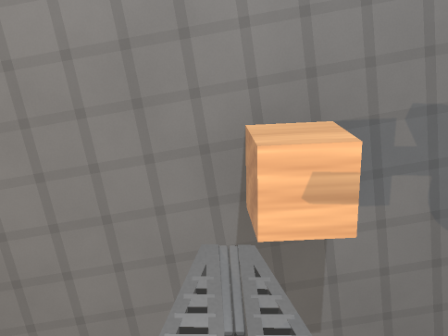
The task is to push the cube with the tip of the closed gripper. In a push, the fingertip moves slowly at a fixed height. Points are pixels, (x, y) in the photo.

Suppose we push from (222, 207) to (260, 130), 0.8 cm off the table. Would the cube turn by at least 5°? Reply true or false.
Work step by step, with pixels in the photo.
In the photo, it goes mostly up.
The center of mass is at (297, 177). Projected to the push's height, it's at (291, 169).
The push's line passes left of the center of mass.
Pushing up, left of the center of mass, turns it clockwise.
Answer: true
